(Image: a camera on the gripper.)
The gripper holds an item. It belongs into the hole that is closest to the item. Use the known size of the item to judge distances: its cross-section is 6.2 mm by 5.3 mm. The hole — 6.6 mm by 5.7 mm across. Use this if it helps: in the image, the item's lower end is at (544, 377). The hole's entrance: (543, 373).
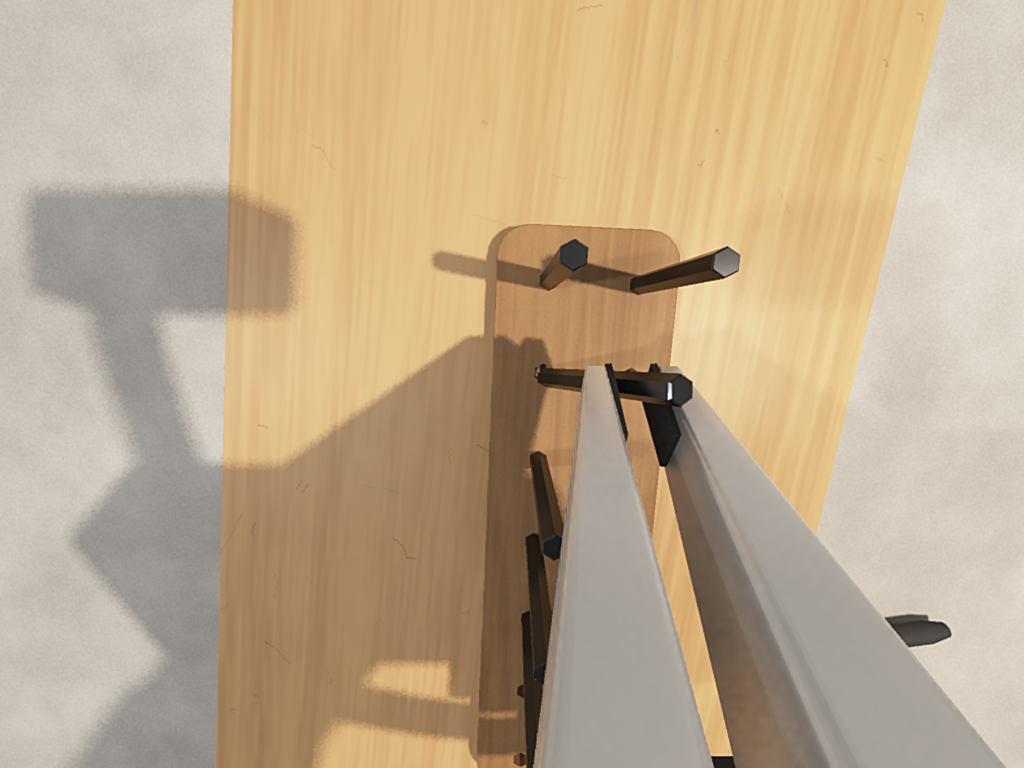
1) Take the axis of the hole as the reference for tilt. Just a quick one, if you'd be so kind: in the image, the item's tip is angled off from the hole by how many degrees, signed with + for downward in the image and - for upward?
+5°
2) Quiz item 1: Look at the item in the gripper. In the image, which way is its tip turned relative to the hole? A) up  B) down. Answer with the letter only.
B
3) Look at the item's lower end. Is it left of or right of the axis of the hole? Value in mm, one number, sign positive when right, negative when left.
+0.2
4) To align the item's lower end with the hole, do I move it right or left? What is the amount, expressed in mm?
Left, 0.2 mm
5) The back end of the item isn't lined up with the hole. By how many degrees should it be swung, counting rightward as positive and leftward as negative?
-18°
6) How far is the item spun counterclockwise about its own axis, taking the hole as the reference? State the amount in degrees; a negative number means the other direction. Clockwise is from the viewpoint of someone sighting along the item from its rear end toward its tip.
+3
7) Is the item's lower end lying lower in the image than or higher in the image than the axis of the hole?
Lower
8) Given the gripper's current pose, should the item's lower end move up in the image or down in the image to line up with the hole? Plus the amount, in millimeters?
Up, 0.9 mm
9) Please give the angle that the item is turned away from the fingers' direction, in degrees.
46°
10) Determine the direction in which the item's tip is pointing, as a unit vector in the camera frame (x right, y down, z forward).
[-0.31, -0.05, 0.95]
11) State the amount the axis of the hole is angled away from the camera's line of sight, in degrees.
8°
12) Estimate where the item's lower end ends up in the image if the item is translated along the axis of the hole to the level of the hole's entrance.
(543, 375)
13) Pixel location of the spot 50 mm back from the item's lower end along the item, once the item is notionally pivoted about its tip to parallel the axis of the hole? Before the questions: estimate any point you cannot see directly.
(562, 409)
